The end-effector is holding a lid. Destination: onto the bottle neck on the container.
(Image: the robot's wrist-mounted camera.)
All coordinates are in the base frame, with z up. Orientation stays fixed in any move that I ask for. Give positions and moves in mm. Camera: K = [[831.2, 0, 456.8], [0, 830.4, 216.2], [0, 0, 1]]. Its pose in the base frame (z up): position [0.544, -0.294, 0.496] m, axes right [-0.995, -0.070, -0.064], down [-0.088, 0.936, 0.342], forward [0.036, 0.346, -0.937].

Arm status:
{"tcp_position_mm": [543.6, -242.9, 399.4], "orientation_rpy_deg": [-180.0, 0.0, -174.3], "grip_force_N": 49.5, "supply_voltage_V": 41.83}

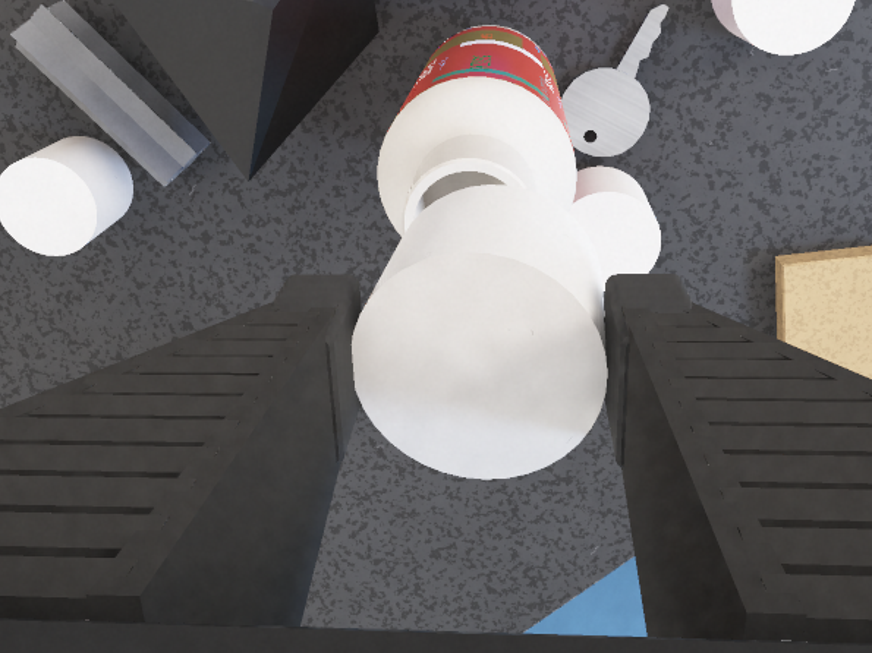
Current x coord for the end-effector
543.6 mm
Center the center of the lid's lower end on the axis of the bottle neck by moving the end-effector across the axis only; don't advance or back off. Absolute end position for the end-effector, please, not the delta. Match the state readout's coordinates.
[548.8, -242.7, 399.4]
